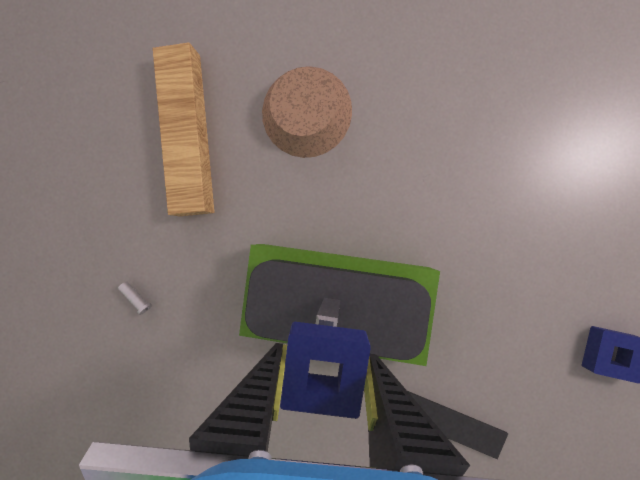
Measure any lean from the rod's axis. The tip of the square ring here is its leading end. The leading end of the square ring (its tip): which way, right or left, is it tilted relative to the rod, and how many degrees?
Left, 6°
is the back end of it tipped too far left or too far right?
right
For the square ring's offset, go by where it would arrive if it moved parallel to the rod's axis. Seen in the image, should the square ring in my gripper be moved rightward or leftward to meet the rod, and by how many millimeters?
Leftward, 3 mm
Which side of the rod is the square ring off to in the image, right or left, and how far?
Right, 3 mm
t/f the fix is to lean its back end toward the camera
true
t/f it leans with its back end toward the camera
false
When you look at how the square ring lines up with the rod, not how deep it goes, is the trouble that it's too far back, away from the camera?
Yes
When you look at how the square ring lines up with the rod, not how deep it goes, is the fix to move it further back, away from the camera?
No
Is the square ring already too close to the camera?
No
